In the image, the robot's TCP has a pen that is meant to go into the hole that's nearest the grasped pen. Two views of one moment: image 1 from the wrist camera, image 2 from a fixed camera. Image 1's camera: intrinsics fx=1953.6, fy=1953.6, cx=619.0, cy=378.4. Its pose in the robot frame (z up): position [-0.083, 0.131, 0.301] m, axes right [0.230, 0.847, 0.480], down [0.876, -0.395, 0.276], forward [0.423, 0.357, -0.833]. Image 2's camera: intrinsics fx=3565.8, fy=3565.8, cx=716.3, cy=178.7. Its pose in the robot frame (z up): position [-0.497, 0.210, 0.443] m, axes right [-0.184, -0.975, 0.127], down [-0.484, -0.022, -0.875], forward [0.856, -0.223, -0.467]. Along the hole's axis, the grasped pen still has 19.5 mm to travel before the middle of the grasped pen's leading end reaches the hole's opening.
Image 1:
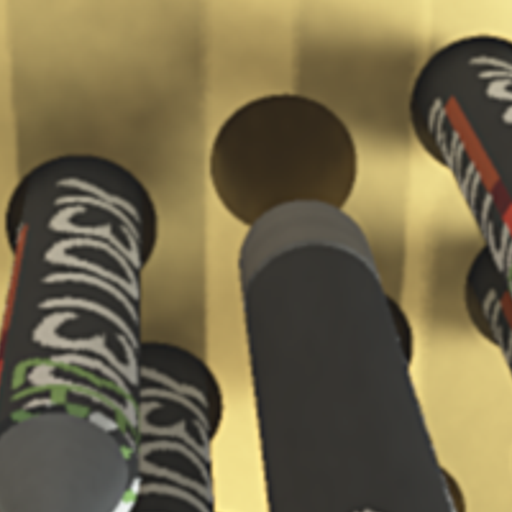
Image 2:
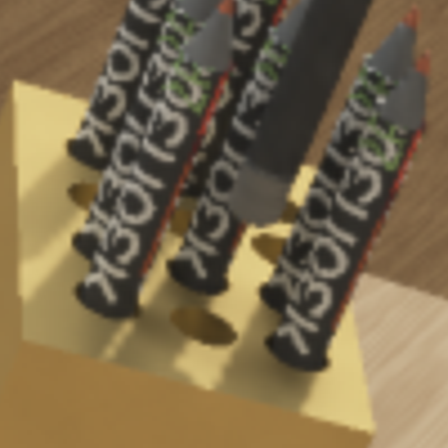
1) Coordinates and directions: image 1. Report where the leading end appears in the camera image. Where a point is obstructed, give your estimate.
(304, 258)

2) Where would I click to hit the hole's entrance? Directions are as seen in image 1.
(284, 165)

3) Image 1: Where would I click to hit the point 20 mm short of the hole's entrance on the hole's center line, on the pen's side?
(304, 255)

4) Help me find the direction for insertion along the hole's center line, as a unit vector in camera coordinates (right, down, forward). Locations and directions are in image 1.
[-0.22, -0.38, 0.90]

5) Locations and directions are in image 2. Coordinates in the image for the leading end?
(250, 215)

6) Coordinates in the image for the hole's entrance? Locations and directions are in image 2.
(203, 326)

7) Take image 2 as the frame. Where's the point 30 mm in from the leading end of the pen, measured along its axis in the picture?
(324, 41)

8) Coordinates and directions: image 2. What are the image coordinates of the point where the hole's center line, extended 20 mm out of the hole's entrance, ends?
(251, 214)

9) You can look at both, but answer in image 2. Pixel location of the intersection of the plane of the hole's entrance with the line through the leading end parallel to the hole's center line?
(204, 325)

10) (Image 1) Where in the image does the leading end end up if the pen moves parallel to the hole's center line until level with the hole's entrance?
(284, 170)
